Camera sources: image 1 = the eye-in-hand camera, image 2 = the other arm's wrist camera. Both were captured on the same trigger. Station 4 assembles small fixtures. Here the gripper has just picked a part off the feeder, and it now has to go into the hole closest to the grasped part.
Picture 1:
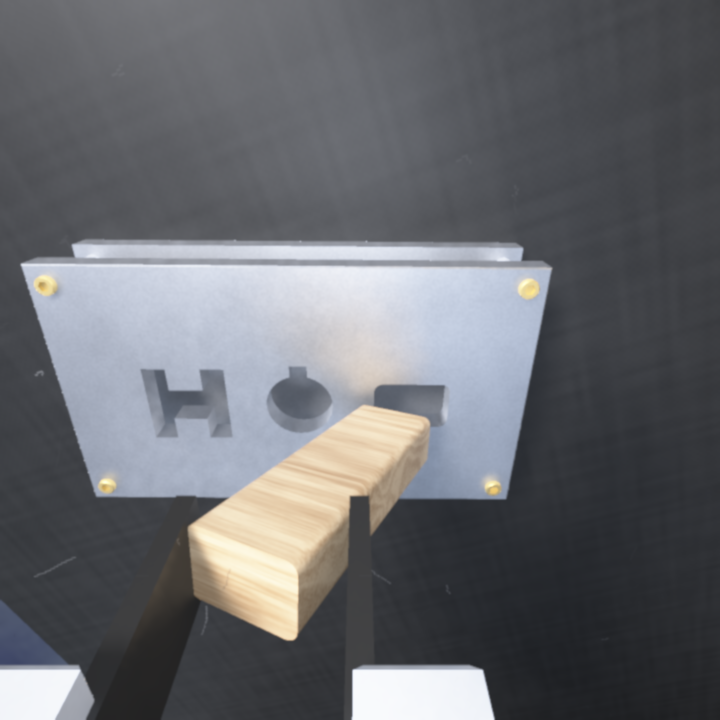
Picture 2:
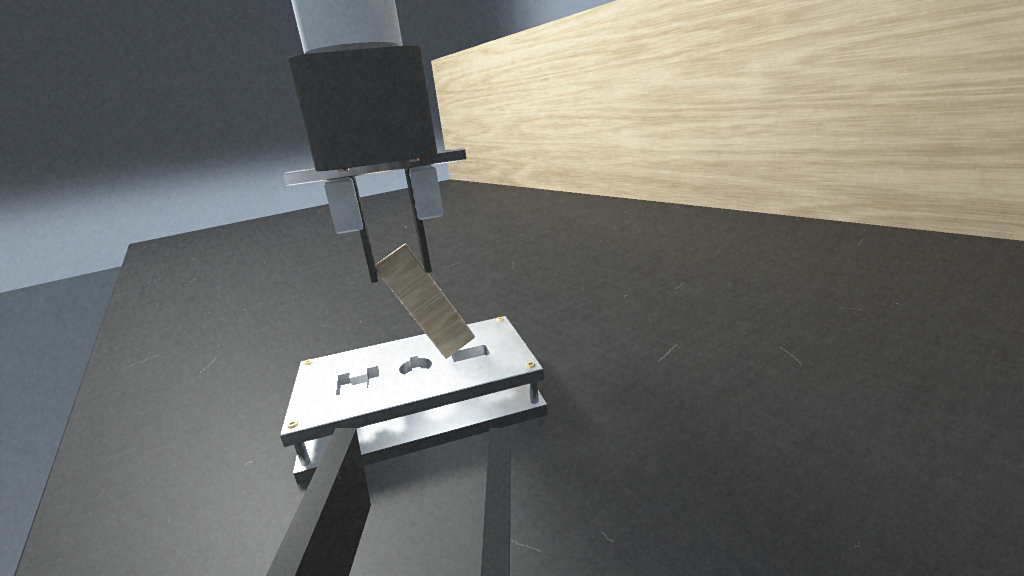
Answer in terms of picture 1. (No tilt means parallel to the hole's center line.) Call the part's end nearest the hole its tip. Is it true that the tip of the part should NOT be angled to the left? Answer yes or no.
no
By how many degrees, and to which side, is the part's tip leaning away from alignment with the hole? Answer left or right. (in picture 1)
22.7 degrees, right
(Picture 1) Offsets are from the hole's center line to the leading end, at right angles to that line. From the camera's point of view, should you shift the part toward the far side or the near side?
The near side
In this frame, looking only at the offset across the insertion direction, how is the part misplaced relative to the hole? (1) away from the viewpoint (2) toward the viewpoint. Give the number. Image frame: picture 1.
1
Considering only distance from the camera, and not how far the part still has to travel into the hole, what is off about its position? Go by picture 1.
It is too far from the camera
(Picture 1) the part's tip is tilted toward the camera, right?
no
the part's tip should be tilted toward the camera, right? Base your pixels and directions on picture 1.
yes
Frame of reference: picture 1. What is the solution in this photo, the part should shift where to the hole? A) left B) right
B
